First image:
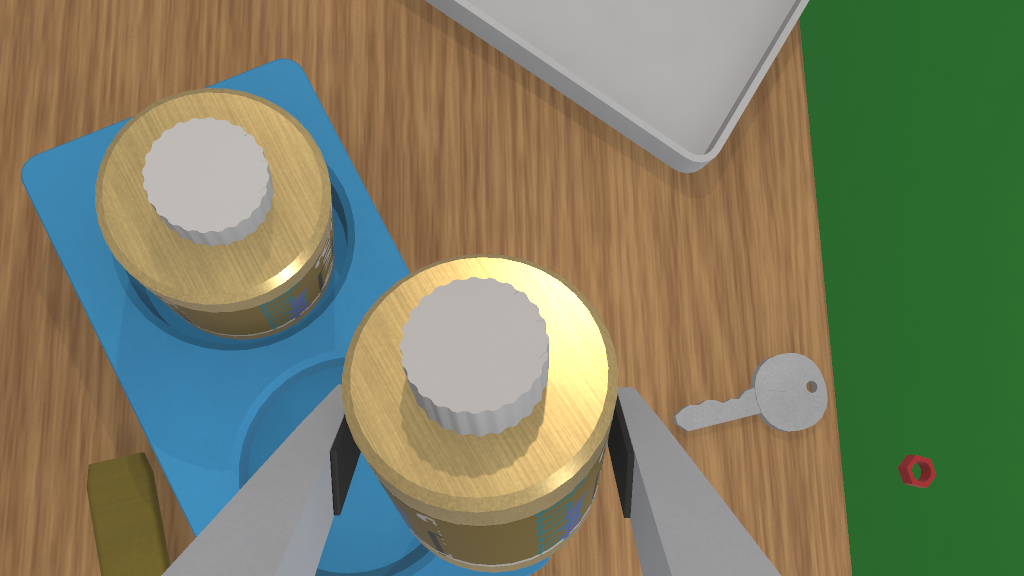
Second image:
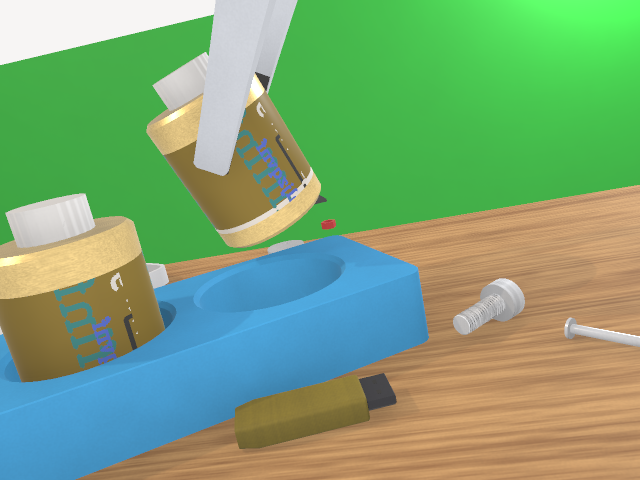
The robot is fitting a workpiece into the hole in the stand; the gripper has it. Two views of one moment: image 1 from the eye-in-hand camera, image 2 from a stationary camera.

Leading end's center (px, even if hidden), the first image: [495, 466]
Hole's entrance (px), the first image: [355, 467]
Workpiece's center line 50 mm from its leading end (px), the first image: [483, 395]
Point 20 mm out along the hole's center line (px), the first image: [355, 469]
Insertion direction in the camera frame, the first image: [-0.19, 0.19, 0.96]
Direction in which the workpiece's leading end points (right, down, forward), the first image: [0.03, 0.47, 0.88]
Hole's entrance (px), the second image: [269, 279]
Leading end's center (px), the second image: [274, 215]
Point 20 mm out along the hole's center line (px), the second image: [259, 233]
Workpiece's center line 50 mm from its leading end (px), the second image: [214, 122]
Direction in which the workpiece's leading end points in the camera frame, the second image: [0.49, 0.78, 0.39]
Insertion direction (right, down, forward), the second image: [0.20, 0.95, 0.25]
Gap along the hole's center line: 19.0 mm
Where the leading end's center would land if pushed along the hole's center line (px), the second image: [283, 253]
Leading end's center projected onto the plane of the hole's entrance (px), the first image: [483, 465]

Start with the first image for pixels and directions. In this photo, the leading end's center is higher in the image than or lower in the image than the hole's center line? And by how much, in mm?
Higher, 0.5 mm

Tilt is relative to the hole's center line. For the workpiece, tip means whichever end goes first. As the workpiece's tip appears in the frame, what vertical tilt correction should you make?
Tip tilted up

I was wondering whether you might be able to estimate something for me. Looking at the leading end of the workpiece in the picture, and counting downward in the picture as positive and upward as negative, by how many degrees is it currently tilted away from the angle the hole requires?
+17°

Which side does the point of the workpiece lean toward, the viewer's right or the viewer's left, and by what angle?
The viewer's right, 12°

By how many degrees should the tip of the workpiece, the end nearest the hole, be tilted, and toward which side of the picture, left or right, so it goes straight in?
12° to the left

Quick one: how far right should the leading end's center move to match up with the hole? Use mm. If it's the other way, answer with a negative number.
-34.6

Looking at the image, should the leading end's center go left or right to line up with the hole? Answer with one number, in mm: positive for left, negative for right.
34.6

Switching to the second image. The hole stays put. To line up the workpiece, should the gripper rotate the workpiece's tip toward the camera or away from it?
Rotate the tip 8° toward the camera.

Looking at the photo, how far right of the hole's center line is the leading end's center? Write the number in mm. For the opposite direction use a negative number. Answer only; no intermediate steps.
8.4

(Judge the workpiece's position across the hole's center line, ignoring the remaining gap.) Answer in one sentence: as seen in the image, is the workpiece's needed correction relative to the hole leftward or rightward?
Its needed correction is leftward.
